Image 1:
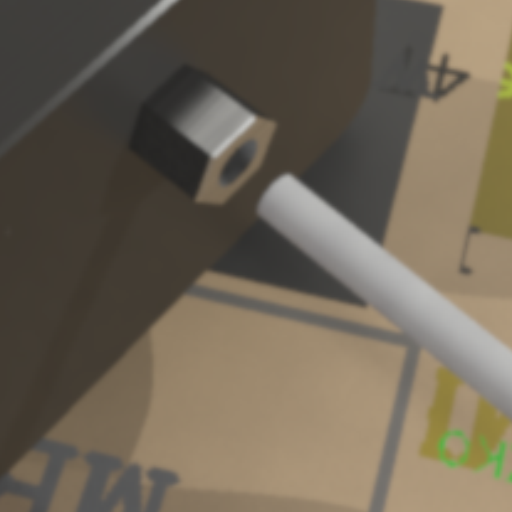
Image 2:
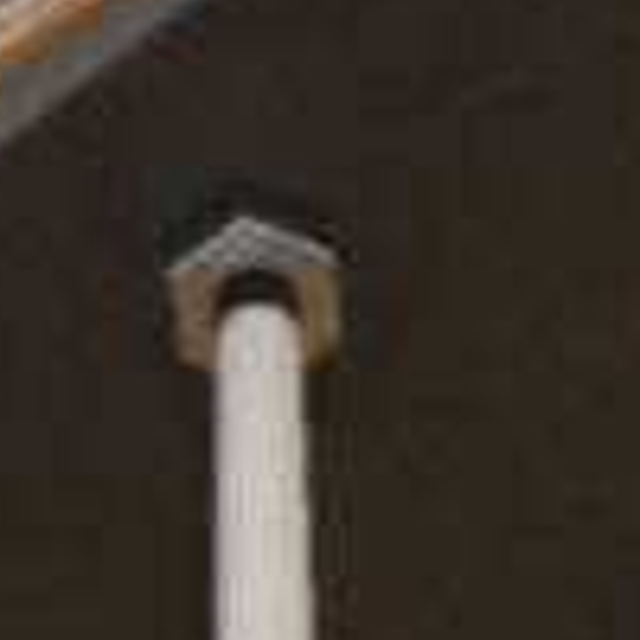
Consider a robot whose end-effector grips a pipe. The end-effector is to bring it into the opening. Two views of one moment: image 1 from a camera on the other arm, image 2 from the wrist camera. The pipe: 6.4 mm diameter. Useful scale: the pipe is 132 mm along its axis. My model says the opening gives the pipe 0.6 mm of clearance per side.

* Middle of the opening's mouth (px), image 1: [238, 163]
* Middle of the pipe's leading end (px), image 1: [274, 195]
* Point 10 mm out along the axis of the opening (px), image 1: [297, 207]
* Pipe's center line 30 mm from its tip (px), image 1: [459, 343]
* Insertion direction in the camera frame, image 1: [-0.75, -0.57, 0.33]
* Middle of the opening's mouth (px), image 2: [255, 309]
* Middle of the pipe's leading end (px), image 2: [259, 344]
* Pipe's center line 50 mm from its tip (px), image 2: [263, 605]
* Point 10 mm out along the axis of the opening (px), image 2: [258, 351]
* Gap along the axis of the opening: 6.5 mm
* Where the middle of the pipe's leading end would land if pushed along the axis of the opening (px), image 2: [256, 316]
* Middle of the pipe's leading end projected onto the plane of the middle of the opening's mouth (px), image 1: [237, 166]
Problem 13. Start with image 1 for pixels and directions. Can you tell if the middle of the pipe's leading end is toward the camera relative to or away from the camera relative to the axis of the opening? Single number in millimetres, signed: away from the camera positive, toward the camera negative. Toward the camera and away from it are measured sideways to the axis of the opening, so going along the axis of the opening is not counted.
0.5
